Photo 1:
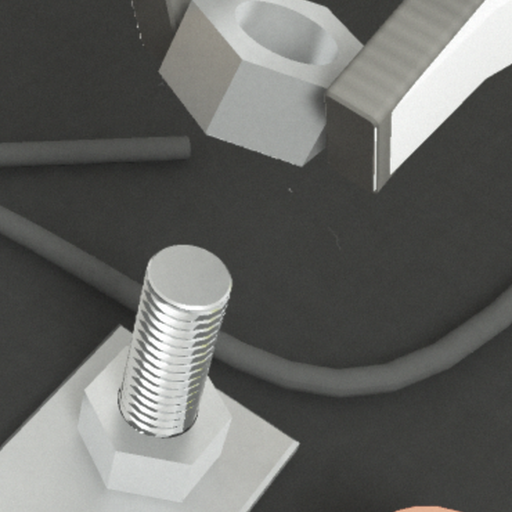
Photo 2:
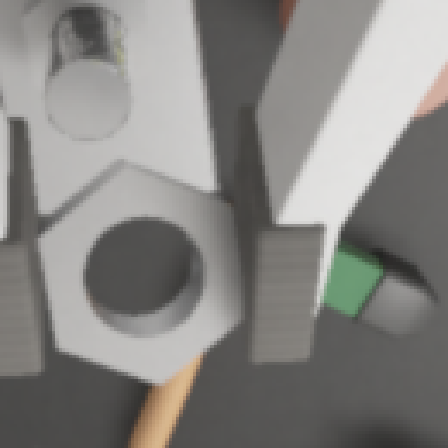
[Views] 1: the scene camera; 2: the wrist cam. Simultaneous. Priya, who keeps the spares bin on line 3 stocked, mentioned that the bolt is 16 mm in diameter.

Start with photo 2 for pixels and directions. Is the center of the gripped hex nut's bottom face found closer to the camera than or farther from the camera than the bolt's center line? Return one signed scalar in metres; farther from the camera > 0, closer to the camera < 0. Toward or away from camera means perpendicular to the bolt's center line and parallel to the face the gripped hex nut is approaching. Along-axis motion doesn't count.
0.007
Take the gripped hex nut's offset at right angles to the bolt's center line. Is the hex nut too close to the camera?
No.
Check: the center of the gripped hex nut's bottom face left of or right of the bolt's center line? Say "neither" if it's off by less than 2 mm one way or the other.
Right
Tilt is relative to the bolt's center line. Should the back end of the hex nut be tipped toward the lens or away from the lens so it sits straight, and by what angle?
Away from the lens, 16°
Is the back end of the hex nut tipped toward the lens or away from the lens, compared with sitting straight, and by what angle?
Toward the lens, 16°
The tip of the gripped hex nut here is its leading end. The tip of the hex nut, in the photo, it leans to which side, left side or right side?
left
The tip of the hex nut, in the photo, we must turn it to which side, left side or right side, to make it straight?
right
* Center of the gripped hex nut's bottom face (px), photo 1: (249, 104)
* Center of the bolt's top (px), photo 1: (189, 275)
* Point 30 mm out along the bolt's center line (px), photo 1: (218, 158)
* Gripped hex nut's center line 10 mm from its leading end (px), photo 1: (276, 51)
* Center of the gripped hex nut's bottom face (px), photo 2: (135, 260)
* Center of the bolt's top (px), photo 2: (87, 102)
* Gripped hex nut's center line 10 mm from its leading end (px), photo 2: (141, 272)
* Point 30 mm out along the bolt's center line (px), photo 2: (86, 162)
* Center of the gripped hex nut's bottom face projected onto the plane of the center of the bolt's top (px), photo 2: (126, 137)
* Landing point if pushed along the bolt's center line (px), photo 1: (194, 317)
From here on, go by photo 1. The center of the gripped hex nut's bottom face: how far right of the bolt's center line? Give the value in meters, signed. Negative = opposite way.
0.003
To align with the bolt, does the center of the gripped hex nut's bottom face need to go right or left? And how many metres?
Left, 0.003 m
